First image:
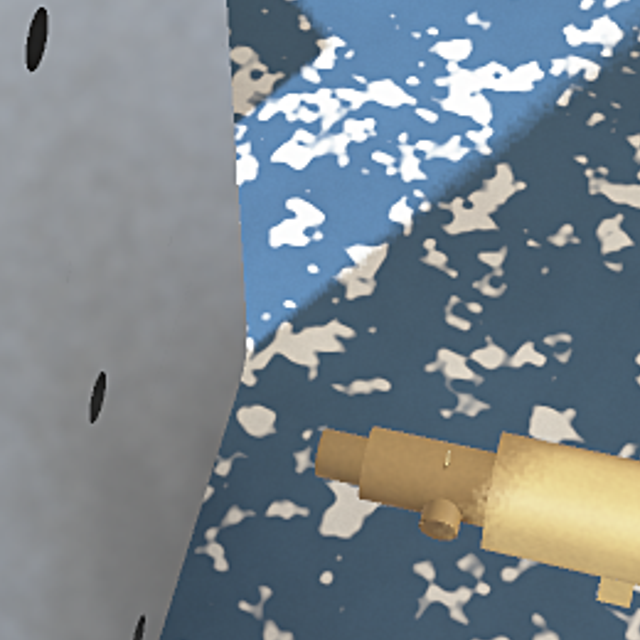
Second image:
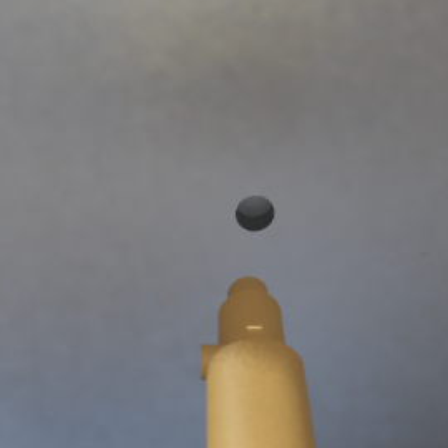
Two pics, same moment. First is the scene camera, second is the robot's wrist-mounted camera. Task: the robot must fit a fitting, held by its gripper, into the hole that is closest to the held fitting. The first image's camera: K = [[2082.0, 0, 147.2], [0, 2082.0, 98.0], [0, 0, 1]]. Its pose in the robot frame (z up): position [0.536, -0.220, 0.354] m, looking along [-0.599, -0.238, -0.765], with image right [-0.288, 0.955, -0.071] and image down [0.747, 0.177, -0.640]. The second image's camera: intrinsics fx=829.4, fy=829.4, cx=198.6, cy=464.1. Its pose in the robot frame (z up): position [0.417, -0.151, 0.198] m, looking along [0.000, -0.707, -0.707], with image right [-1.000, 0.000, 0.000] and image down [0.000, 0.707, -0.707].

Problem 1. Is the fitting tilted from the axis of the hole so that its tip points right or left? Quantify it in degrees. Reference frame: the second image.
0 degrees
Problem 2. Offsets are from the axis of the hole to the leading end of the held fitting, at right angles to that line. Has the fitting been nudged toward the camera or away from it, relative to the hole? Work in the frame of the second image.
Toward it
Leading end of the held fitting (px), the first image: (320, 452)
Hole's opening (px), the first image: (97, 397)
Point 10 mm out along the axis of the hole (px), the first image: (173, 414)
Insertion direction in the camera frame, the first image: [-0.95, -0.18, 0.24]
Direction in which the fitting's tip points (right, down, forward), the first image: [-0.95, -0.18, 0.24]
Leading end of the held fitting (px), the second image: (247, 293)
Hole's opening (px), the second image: (255, 213)
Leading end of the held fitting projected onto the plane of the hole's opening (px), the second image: (240, 195)
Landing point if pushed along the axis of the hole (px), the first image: (88, 400)
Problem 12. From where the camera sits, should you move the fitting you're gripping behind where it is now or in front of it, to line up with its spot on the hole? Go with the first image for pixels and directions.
Behind
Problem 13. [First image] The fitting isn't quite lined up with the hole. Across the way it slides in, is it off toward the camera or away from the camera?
toward
